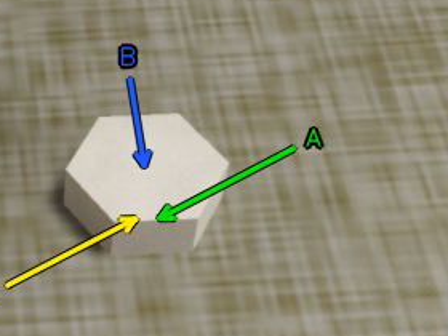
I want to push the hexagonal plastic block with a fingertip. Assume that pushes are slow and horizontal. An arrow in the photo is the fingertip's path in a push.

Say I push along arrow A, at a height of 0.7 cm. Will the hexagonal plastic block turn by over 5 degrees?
Yes

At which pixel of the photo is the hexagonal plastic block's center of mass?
[145, 183]

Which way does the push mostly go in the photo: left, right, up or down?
left

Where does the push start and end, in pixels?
From [293, 148] to [159, 218]
